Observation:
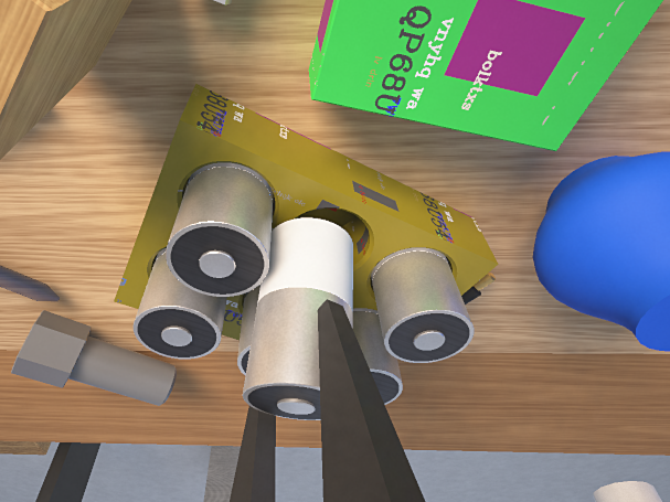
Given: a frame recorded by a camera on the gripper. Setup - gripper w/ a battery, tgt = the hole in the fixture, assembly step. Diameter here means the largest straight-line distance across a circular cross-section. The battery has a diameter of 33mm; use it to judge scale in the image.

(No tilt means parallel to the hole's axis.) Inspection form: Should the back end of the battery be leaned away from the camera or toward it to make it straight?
The back end should be leaned 10° toward the camera.

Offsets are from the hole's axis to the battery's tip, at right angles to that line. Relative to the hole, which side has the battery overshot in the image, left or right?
Left

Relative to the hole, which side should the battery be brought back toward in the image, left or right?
Right

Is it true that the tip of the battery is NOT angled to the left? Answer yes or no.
yes

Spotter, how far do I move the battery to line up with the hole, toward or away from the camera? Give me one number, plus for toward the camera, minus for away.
-4.6 mm
